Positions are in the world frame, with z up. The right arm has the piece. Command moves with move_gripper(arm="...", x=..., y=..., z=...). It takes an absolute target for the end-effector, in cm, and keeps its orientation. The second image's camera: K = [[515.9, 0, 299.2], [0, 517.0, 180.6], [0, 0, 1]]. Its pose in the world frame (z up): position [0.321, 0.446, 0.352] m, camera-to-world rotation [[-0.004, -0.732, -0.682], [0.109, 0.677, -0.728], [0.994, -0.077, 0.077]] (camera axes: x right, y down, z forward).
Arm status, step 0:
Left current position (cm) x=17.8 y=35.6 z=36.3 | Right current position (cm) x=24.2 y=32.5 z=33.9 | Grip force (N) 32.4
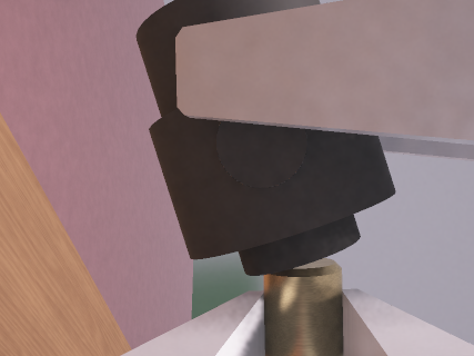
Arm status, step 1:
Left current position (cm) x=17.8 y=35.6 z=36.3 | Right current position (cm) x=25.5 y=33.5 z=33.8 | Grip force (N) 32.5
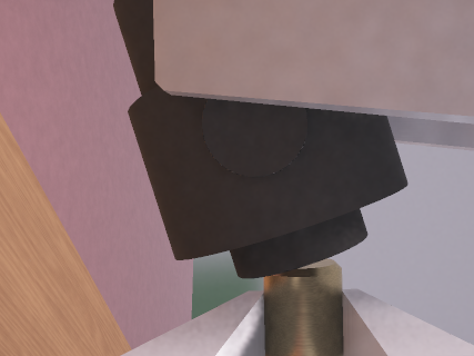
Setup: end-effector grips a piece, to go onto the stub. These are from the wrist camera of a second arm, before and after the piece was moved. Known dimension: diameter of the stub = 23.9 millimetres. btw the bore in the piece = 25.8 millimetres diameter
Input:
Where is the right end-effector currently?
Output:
x=25.5 y=33.5 z=33.8
